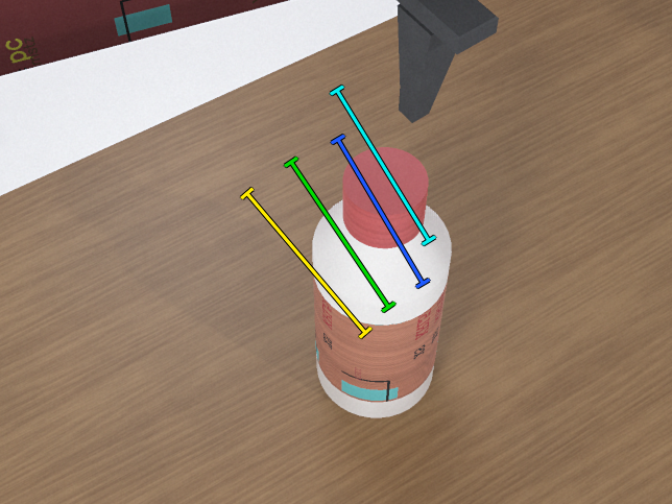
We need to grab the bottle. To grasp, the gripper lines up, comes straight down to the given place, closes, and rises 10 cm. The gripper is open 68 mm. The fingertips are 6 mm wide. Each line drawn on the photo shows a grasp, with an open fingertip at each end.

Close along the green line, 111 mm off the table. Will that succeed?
No
